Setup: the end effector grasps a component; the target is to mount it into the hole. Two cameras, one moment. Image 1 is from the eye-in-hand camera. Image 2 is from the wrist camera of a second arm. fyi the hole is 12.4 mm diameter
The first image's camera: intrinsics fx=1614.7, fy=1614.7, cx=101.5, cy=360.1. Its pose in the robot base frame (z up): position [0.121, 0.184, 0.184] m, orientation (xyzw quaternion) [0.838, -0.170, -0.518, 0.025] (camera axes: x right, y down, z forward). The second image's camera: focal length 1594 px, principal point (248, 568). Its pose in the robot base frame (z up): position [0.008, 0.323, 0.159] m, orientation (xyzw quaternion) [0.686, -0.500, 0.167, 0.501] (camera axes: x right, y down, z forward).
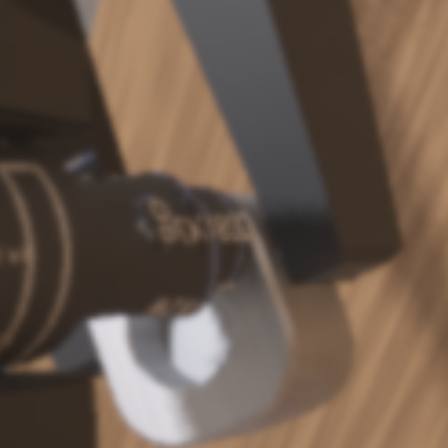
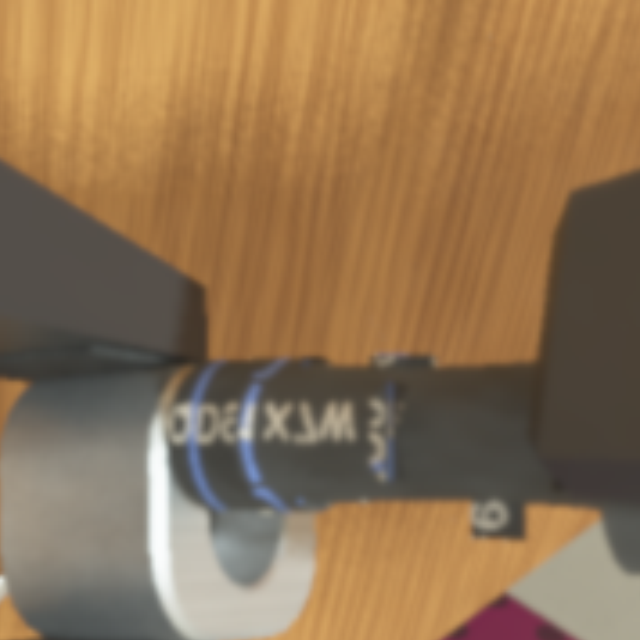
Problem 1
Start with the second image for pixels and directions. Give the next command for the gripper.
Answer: Swing the component's rear end 2° up in the image, pivoting on its tip. Shift the component 6.5 mm down in the image and 6.9 mm away from the camera. Then slide it straight in.
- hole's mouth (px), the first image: (178, 328)
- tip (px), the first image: (201, 243)
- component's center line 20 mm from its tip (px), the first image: (97, 248)
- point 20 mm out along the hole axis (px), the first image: (78, 335)
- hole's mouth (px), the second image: (249, 513)
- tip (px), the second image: (206, 435)
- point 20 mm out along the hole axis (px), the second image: (469, 507)
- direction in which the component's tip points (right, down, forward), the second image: [-0.87, -0.04, 0.50]
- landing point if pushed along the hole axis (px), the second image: (202, 435)
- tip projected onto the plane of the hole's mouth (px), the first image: (203, 243)

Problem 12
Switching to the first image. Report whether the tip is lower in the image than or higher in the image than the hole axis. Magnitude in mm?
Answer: 8.9 mm higher

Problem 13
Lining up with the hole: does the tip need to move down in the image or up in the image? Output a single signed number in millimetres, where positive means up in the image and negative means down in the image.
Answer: -8.9

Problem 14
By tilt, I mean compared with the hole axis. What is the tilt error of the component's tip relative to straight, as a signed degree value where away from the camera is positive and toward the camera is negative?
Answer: -2°

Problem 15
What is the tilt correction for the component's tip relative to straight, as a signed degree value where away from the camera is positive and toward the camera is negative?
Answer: +2°
